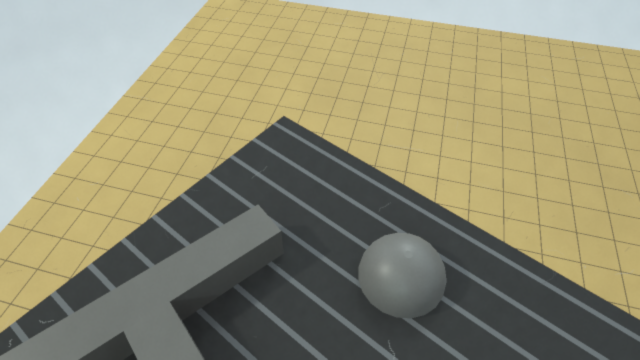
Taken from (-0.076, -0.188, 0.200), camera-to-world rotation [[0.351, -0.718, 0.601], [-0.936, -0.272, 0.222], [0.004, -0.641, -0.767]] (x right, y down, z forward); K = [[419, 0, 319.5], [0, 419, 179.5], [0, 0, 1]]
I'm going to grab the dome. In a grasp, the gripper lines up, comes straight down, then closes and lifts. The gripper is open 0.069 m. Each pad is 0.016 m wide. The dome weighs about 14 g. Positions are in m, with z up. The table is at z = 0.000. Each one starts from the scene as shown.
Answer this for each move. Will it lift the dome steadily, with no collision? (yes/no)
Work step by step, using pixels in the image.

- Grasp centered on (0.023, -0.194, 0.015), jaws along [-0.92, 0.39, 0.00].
Open fingertips: (357, 335) and (443, 237)
Their height above the table: 0.015 m
Way in: clear.
The fingers overlap it by 0.008 m from their tips.
They meet a corner or a slope.
That's too steep for friction to hold.
Answer: no

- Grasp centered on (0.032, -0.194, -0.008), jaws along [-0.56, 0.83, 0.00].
Open fingertips: (337, 301) and (460, 274)
Their height above the table: -0.008 m
Way in: a finger hits the table at (335, 284).
Answer: no
